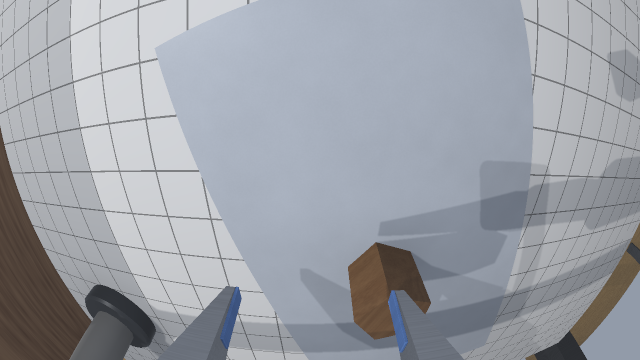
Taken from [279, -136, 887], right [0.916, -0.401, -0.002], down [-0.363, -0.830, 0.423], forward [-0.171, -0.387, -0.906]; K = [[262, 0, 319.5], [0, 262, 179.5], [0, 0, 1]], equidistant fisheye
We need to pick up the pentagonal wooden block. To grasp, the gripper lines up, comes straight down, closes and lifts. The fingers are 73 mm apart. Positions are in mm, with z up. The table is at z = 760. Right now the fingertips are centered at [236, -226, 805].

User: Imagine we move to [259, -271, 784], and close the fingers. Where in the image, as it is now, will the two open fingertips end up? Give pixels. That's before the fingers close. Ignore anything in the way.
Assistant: [318, 301] and [430, 296]

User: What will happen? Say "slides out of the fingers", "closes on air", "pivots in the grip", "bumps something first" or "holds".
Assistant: holds
